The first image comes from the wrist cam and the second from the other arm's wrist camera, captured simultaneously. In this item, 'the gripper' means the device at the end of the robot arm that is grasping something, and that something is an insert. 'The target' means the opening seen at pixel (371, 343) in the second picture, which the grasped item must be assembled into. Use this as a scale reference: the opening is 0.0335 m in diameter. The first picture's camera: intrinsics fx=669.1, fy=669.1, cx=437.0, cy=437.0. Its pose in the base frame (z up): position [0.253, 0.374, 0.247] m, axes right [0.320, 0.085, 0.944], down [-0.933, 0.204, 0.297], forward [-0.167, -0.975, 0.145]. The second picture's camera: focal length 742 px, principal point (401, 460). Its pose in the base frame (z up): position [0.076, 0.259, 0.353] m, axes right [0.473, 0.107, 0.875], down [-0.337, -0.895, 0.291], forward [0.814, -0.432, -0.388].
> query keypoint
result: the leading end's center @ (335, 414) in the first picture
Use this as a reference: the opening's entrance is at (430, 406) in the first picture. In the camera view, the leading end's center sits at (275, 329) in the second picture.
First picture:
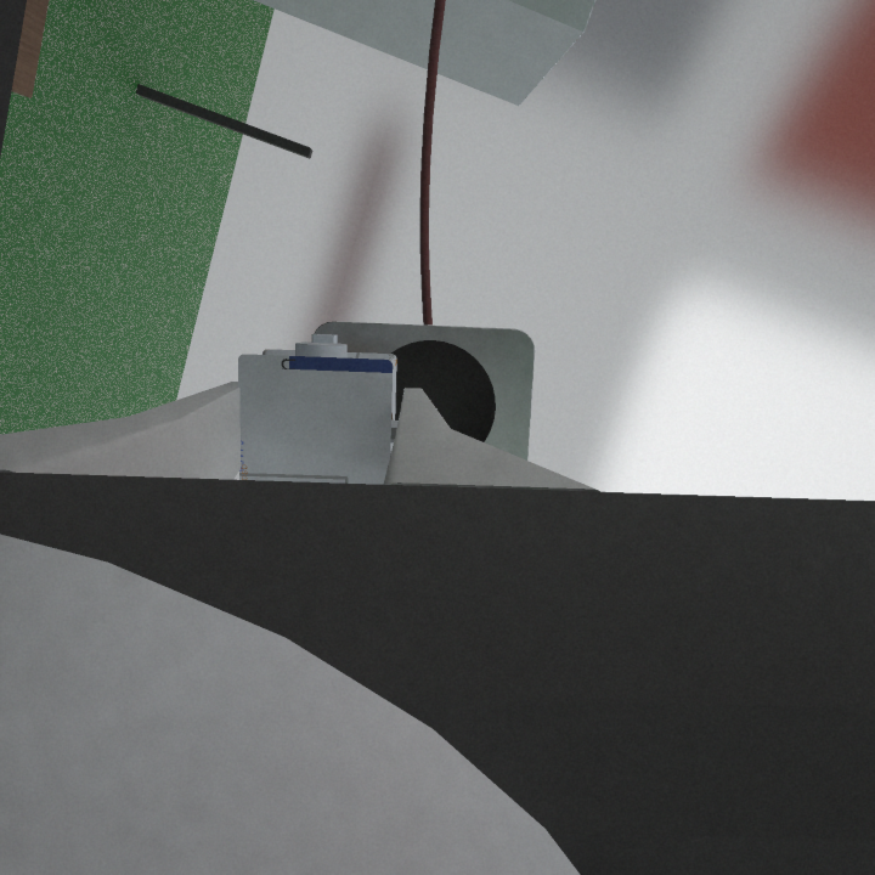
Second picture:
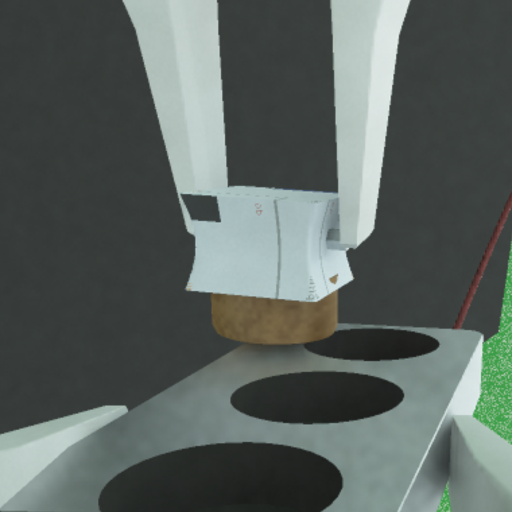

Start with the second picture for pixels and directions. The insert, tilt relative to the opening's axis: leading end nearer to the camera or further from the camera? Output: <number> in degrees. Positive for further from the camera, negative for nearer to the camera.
1.2

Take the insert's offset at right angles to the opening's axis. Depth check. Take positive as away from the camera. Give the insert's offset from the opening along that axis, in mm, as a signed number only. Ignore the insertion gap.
+4.8

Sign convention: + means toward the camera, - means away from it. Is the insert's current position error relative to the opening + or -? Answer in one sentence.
The error is -.

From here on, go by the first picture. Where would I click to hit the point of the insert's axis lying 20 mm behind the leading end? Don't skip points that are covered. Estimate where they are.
(323, 427)

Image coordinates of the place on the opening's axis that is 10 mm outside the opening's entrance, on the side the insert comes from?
(428, 411)

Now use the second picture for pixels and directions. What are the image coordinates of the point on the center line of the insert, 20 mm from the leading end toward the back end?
(274, 245)

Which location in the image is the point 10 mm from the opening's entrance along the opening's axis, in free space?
(371, 302)

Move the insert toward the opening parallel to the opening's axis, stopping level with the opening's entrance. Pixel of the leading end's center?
(276, 340)

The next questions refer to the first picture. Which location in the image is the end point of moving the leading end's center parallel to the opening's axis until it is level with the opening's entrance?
(336, 412)

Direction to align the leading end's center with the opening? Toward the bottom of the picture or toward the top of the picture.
up

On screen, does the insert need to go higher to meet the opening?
Yes

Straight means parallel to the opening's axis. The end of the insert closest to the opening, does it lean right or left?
It leans left.
